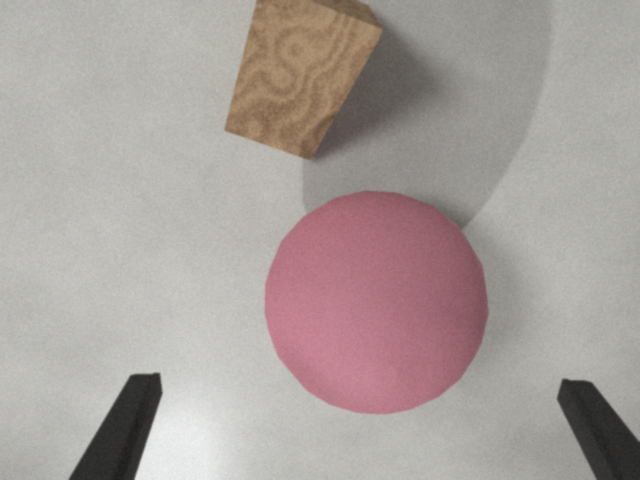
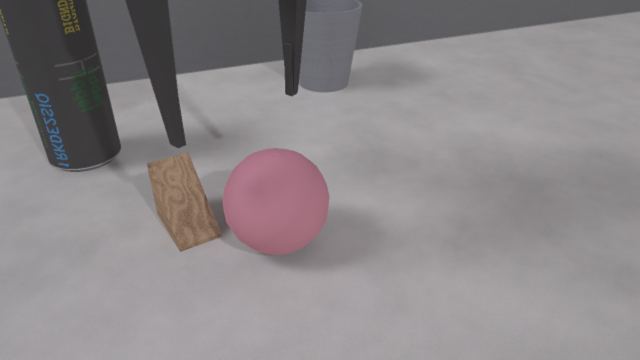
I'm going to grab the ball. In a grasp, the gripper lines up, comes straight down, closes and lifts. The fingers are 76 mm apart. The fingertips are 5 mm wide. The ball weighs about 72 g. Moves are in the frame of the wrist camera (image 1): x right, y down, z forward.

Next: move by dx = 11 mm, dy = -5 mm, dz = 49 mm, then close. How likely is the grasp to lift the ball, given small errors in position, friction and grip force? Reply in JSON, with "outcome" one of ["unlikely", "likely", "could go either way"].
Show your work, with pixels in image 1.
Open fingertips: [249, 322] and [526, 326]
Their height above the table: 36 mm
Way in: clear.
The fingers overlap it by 25 mm from their tips.
Width at the pads: 58 mm
Once gripped, the pads press on it about 10° from head-on.
Weight: about 72 g
Center of mass: [374, 300], 4 mm horizontally from the middle of where it's gripped
The pads can hold that.
Answer: {"outcome": "likely"}
